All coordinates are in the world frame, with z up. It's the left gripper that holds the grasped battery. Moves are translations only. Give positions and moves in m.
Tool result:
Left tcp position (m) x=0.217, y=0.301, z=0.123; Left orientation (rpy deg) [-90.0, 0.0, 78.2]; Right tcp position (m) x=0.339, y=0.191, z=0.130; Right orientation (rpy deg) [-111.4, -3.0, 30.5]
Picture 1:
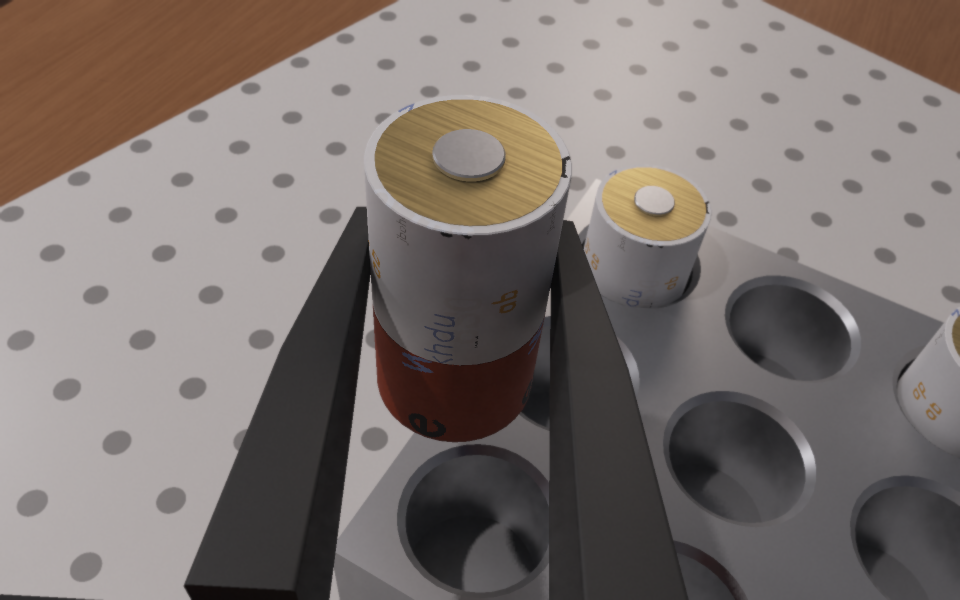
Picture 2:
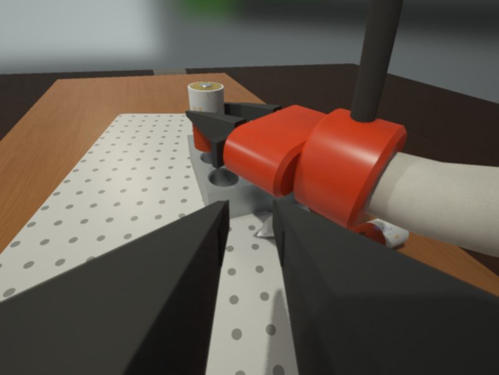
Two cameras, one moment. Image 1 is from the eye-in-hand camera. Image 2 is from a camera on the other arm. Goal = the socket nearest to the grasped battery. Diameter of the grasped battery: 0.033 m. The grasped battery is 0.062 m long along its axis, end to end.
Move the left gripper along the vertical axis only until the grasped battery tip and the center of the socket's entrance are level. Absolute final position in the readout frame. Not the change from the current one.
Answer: x=0.217, y=0.301, z=0.084

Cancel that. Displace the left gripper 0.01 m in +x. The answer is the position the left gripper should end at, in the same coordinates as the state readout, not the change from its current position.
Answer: x=0.227, y=0.301, z=0.123
